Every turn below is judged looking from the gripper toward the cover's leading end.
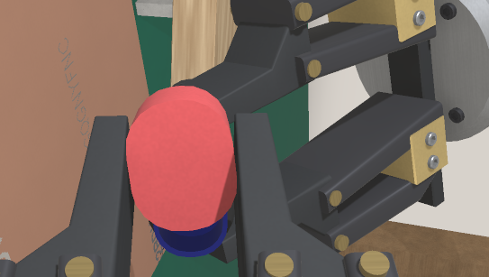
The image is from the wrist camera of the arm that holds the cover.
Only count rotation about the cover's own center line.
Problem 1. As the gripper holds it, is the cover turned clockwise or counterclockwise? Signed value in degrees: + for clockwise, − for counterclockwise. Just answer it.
-6
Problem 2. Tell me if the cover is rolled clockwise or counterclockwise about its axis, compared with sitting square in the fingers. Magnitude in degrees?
counterclockwise, 6°
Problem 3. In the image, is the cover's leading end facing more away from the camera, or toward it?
away
